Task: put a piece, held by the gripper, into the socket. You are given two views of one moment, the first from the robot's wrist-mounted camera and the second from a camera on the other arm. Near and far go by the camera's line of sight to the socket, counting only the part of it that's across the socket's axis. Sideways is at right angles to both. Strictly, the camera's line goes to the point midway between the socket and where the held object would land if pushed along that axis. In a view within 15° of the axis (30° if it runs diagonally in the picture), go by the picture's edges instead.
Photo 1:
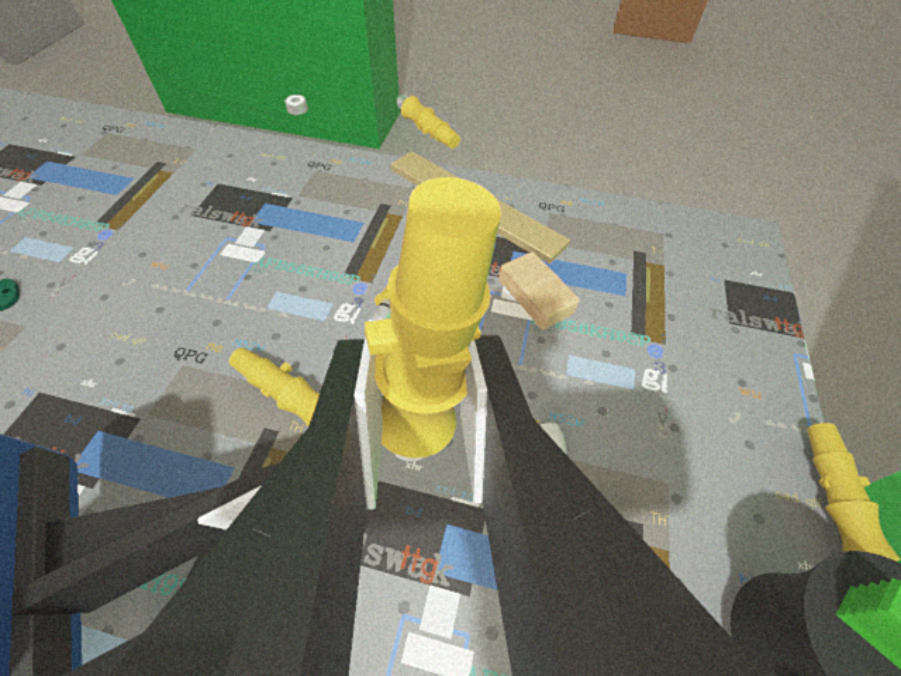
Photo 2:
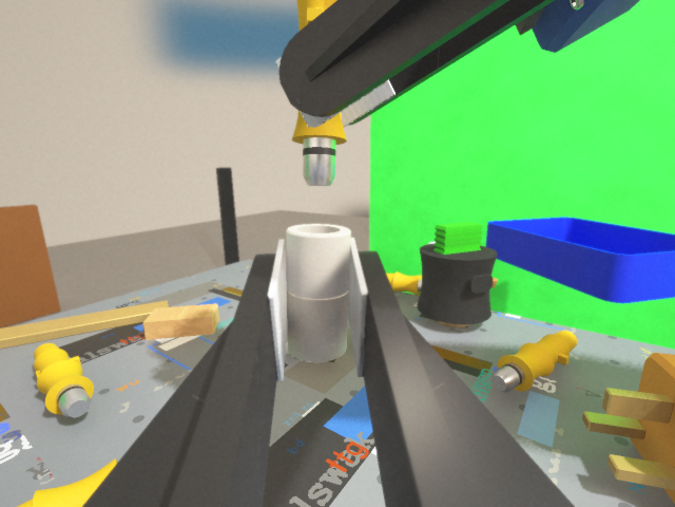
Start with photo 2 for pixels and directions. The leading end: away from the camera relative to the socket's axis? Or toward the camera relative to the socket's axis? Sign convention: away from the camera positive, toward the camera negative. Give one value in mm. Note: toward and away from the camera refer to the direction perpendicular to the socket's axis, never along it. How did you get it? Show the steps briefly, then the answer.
Photo 2: leading end at [319, 185], socket at [318, 229]
Photo 1: leading end at [410, 444], socket at [288, 508]
Let g be the gap along the axis, d the offset away from photo 2's camera, and s the offset to the right in photo 2
s ≈ -0.1 mm
In photo 2 it looks 14.3 mm out along the axis: 0.98 g + 0.18 d = 14.3
In photo 1 it looks -27.7 mm across the axis (down is positive): -0.88 d + 0.47 s = -27.7
Solving: g = 8.8 mm, d = 31.4 mm
Answer: 31.4

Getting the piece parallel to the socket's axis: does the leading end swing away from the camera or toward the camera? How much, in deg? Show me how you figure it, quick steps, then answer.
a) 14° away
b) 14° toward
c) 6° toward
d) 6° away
If it were straight, the piece would be seen about 87° from end-on
It's seen about 93° from end-on
Its rear end leans 93 - 87 = 6° away from the camera, so its leading end points toward the camera
Answer: d
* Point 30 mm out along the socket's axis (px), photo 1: [247, 470]
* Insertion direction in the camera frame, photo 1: [-0.04, 0.54, 0.84]
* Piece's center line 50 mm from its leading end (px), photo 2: [320, 20]
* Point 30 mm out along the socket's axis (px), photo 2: [320, 97]
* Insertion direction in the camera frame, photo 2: [-0.03, 0.97, 0.25]
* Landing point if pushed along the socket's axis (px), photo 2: [318, 212]
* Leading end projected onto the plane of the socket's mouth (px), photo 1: [411, 456]
